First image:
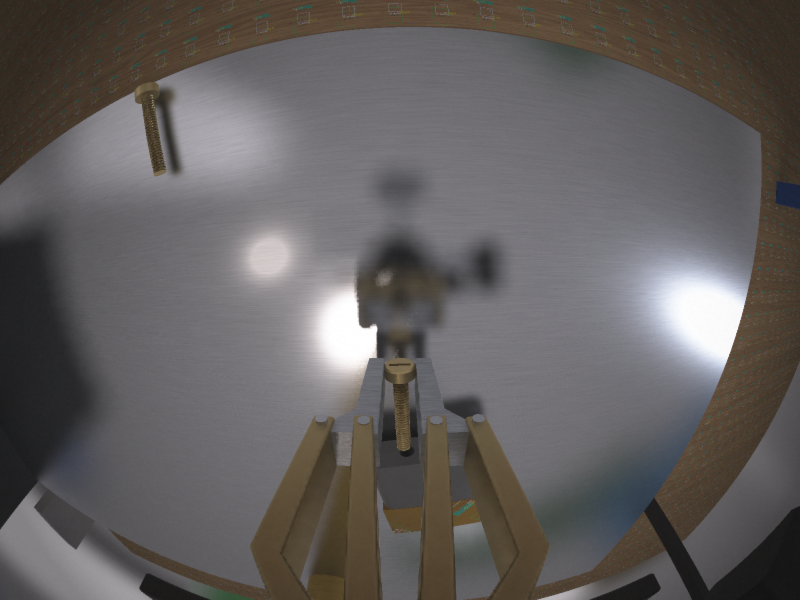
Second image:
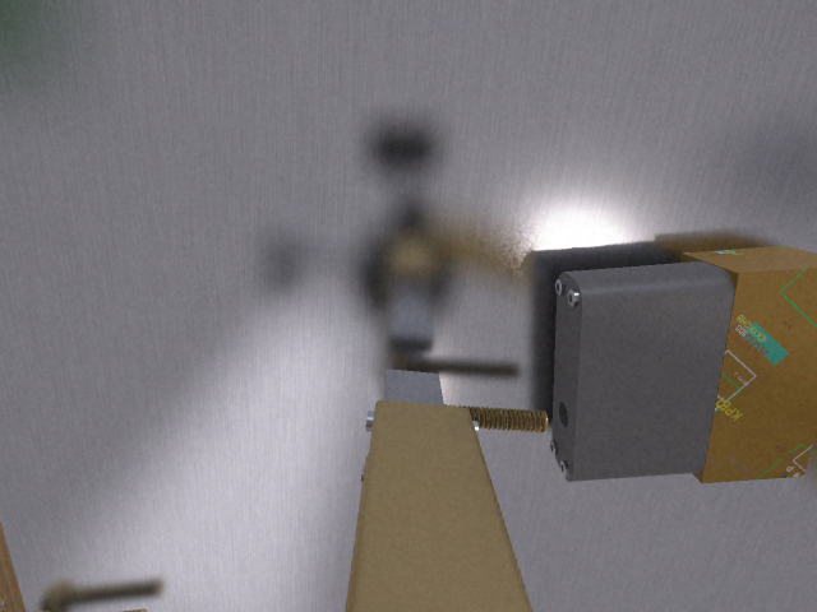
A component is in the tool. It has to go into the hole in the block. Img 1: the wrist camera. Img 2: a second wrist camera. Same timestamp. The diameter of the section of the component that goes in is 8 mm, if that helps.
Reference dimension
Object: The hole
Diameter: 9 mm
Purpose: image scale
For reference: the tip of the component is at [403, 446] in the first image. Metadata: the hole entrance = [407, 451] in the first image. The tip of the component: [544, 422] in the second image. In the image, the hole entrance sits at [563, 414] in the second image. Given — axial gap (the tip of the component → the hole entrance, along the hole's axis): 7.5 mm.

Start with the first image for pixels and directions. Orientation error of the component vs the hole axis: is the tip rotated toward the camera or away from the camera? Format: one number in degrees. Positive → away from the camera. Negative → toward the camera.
0
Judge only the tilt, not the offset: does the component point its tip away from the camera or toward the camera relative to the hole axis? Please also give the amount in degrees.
0 degrees
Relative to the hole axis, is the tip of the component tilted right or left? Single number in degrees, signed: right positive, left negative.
-8
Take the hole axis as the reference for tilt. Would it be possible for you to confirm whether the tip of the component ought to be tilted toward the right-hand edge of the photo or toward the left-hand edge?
It ought to be tilted toward the right-hand edge.
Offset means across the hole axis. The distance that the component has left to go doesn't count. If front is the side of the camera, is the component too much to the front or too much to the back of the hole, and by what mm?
Too much to the front, 2.9 mm.
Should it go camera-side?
No.
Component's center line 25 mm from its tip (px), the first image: [402, 413]
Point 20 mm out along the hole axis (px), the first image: [400, 427]
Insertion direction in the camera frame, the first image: [0.19, 0.93, 0.33]
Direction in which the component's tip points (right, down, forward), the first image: [0.04, 0.95, 0.31]
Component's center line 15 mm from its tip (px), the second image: [502, 419]
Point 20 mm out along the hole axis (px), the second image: [507, 418]
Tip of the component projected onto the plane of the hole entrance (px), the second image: [566, 420]
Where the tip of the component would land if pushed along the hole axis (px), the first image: [406, 455]
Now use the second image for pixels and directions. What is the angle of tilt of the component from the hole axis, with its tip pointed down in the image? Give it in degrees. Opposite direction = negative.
8
